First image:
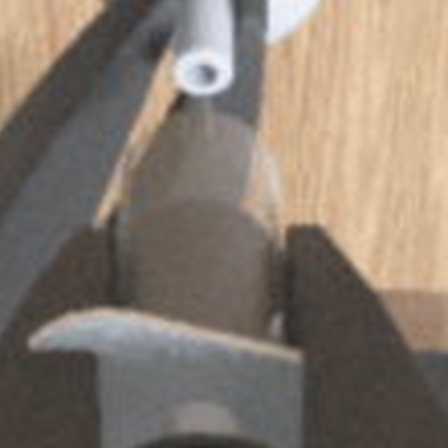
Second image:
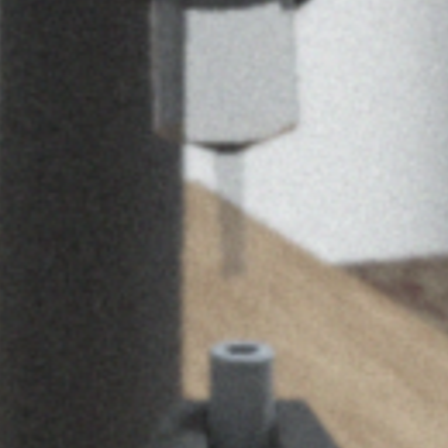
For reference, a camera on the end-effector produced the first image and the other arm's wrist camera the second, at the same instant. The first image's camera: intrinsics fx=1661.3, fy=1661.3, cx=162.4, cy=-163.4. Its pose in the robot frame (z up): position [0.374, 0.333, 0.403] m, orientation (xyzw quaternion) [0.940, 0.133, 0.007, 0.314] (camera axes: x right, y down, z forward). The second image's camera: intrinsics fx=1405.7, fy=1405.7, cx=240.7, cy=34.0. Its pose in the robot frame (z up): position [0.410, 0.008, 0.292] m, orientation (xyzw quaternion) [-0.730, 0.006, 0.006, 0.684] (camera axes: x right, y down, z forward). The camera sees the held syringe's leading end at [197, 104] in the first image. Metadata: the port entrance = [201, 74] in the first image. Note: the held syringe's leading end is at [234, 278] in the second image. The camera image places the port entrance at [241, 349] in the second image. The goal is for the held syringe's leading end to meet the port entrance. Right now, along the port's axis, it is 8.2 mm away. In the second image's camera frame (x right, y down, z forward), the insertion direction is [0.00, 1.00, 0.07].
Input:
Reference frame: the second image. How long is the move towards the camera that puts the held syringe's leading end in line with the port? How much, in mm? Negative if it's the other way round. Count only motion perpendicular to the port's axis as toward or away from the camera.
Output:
2.7

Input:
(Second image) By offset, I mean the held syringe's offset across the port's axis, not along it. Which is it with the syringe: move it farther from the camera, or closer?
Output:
Move it closer to the camera, 2.7 mm.

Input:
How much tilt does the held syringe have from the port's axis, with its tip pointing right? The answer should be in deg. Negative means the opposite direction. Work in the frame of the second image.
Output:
2

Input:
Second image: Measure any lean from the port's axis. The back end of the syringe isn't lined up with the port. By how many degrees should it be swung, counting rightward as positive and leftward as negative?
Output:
+2°

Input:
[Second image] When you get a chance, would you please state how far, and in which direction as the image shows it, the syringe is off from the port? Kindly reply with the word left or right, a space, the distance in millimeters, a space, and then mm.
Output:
left 0.9 mm

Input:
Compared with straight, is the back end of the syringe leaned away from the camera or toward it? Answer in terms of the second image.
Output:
Away from the camera

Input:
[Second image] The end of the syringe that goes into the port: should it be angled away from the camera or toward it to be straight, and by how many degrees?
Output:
Away from the camera, 18°
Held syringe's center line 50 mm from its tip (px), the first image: [200, 338]
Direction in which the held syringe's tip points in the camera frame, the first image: [0.01, -0.32, 0.95]
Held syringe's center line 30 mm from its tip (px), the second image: [224, 45]
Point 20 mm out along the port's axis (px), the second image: [241, 189]
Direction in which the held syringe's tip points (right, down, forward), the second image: [0.04, 0.97, -0.24]
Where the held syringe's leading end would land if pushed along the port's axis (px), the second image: [234, 343]
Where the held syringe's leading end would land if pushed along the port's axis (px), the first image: [200, 59]

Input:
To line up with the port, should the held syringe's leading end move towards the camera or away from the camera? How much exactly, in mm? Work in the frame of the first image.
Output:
Away, 2.8 mm

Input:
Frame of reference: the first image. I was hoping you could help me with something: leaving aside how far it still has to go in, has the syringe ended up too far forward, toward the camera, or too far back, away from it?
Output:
forward
